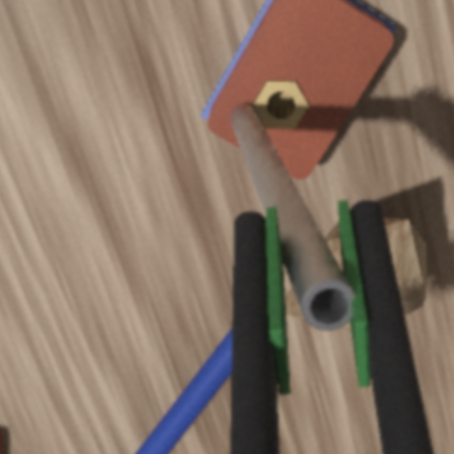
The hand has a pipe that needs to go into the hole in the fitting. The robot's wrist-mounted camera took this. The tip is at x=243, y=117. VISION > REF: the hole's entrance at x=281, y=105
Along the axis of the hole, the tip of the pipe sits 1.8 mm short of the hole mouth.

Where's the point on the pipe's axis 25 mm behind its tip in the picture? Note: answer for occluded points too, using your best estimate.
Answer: x=252, y=136
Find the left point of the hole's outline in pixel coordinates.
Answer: x=266, y=105
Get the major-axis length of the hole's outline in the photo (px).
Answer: 29
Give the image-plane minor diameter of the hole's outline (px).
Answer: 28
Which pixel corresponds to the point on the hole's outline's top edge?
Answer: x=280, y=91
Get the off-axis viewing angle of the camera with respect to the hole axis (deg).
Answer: 14.5
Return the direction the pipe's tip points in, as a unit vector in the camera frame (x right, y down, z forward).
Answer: [-0.16, -0.29, 0.94]
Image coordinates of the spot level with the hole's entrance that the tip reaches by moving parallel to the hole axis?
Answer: x=243, y=115
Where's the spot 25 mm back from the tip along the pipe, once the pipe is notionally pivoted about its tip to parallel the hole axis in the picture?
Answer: x=240, y=143
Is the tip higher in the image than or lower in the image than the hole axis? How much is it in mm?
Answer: 3 mm lower
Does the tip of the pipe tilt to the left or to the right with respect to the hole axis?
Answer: left
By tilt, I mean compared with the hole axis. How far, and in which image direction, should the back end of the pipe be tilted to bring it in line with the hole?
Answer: 6.6° to the left
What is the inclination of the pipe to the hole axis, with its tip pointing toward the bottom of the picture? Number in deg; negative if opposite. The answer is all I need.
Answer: 4.0
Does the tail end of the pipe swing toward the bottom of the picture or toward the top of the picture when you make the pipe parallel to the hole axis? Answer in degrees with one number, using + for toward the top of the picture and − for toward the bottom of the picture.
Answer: -4.0
